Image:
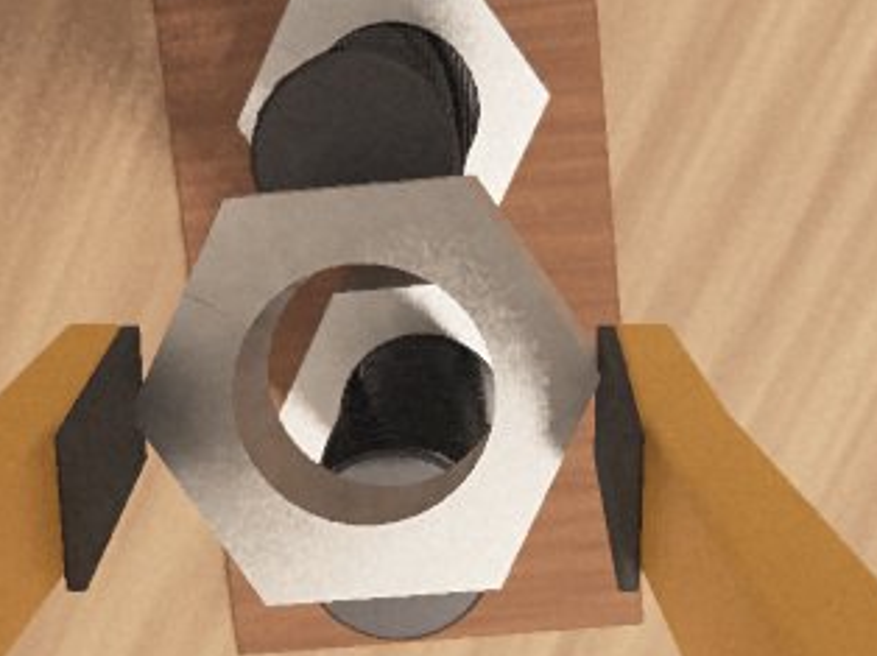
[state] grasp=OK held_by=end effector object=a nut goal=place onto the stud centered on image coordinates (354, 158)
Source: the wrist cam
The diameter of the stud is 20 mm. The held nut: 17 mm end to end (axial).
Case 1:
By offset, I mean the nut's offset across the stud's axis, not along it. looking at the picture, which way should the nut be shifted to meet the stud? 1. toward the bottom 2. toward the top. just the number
2
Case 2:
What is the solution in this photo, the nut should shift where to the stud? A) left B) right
A
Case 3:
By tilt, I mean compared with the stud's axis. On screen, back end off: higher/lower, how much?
Higher, 6°
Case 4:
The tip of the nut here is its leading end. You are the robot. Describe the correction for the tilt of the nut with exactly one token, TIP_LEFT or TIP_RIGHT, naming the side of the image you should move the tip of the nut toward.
TIP_LEFT
